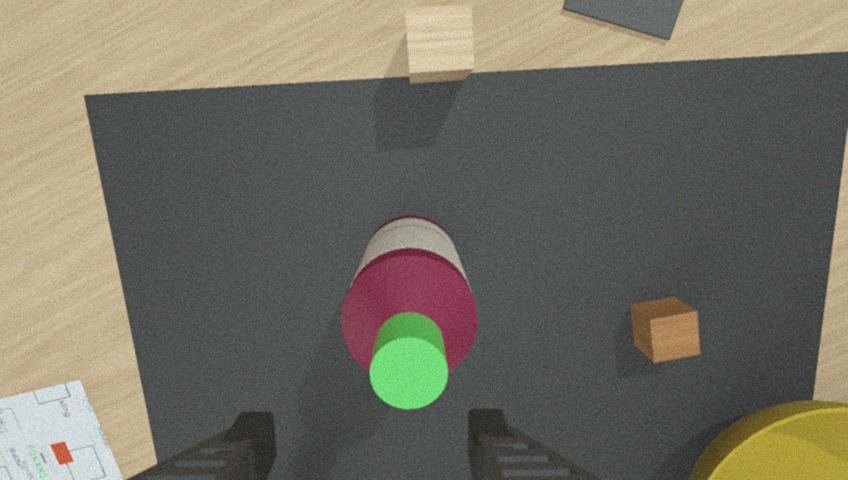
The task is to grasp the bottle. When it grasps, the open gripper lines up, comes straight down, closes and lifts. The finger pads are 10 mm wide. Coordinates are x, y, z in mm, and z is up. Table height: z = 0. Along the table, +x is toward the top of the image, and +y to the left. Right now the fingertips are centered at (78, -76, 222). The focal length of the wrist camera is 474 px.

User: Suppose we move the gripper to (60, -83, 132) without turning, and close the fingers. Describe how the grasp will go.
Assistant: It's held firmly, and lifts cleanly.

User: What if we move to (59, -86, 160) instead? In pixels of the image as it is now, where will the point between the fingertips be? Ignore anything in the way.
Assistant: (414, 376)

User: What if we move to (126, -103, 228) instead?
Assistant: (496, 239)

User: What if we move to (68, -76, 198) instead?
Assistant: (380, 411)

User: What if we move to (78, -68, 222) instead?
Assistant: (338, 433)

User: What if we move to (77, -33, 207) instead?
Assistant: (211, 403)

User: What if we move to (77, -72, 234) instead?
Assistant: (346, 470)

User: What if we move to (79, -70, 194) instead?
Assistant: (358, 372)
